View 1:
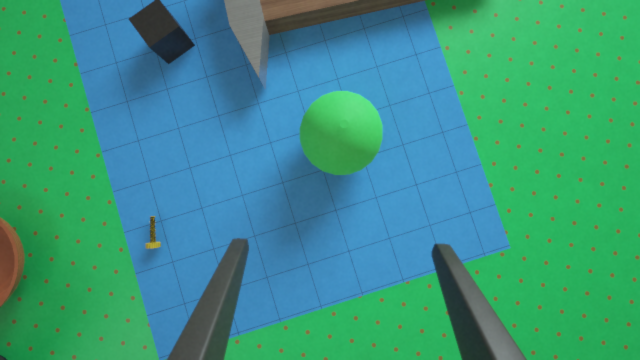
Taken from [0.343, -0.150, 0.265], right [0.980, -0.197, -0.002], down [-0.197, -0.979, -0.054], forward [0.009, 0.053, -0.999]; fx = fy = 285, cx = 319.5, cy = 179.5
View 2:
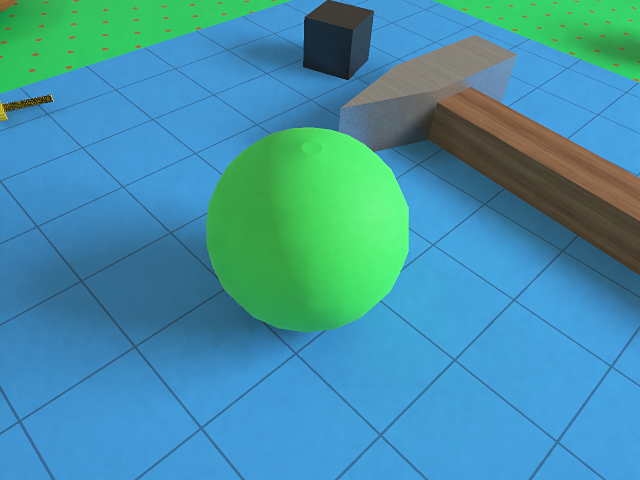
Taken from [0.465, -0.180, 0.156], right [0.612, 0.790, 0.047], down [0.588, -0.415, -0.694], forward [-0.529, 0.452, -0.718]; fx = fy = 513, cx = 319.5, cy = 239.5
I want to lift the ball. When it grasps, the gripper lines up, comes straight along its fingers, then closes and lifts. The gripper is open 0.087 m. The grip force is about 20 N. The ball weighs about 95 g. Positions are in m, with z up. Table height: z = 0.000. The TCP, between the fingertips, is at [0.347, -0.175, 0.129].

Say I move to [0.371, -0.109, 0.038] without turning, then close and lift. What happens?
It's held firmly, and lifts cleanly.
